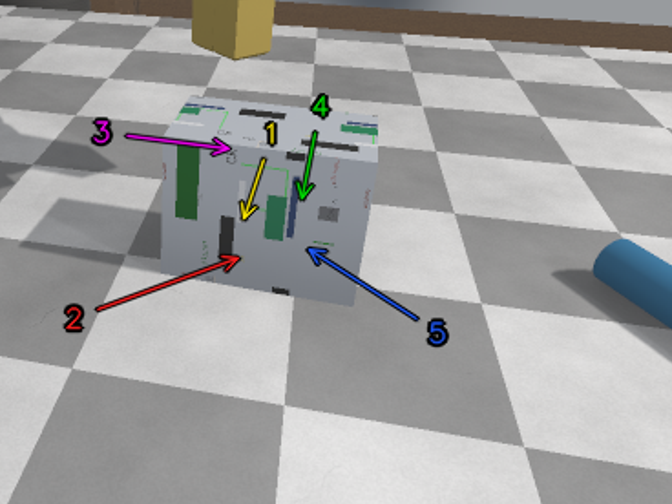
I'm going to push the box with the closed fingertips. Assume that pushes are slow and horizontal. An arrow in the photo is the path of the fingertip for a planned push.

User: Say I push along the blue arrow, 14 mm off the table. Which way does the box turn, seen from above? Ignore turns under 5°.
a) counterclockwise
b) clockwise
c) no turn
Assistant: a
